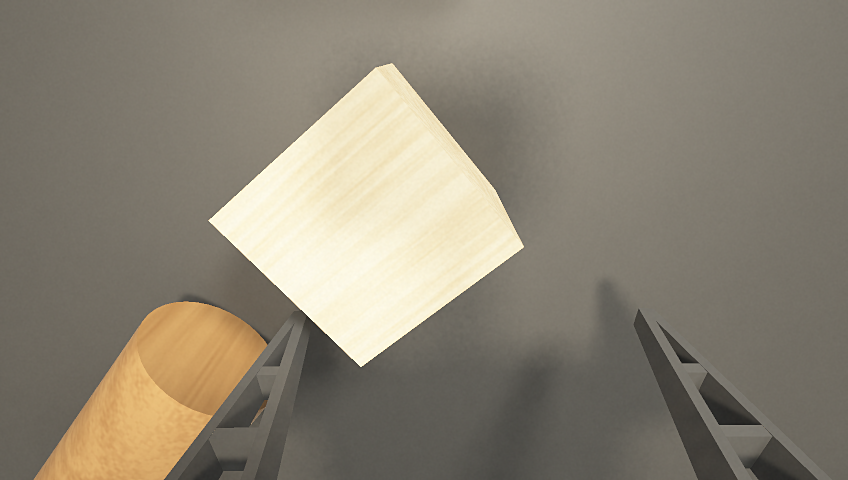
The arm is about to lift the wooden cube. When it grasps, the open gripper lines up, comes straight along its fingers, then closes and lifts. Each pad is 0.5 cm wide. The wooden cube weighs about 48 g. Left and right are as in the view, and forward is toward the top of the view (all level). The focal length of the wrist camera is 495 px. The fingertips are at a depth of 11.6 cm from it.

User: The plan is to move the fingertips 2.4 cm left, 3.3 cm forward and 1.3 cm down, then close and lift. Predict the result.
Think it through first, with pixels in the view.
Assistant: Open fingertips: [208, 167] and [532, 163]
Their height above the table: 1.8 cm
Way in: clear.
The fingers overlap it by 2.6 cm from their tips.
Width at the pads: 6.0 cm
Once gripped, the pads press on it head-on.
Weight: about 48 g
Center of mass: [377, 202]
The pads can hold that.
Answer: It's held firmly, and lifts cleanly.
